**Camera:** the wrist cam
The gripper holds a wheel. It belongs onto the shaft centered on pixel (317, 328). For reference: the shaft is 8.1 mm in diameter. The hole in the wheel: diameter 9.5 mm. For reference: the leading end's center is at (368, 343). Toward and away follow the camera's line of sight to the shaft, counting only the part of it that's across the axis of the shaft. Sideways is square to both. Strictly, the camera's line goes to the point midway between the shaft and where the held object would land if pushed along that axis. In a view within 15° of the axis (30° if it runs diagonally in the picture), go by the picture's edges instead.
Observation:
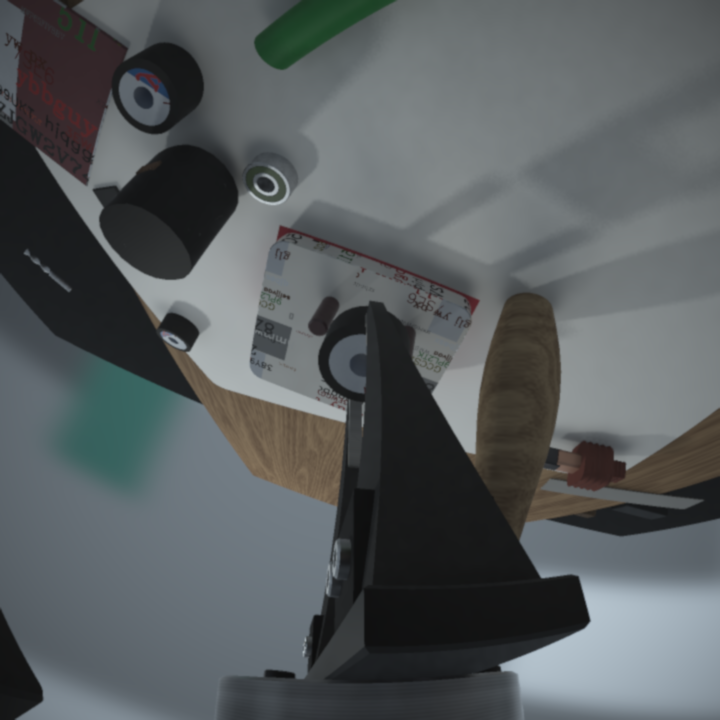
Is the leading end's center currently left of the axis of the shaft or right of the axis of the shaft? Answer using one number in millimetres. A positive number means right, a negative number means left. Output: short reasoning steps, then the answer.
Leading end at (368, 343), shaft at (317, 328)
Gap along the axis ≈ 1.9 mm
Pushed straight on, it lands at (368, 341)
Its miss has a component of 52.4 px right
Scale that way ≈ 2.6 px/mm
Offset = 52.4 / 2.6 = 20.2 mm
Answer: 20.2
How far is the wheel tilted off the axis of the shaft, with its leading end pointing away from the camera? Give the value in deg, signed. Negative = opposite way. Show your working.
If it were straight, the wheel would be seen about 35° from end-on
It's seen about 29° from end-on
Its tail end leans 35 - 29 = 6° towards the camera, so its leading end points away from the camera
Answer: 6
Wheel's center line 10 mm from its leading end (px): (364, 357)
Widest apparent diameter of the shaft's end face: 17 px
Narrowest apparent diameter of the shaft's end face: 13 px
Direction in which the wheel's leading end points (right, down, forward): [0.13, -0.51, 0.85]
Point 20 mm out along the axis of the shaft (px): (300, 358)
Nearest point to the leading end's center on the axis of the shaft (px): (315, 331)
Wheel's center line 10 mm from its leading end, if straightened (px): (362, 359)
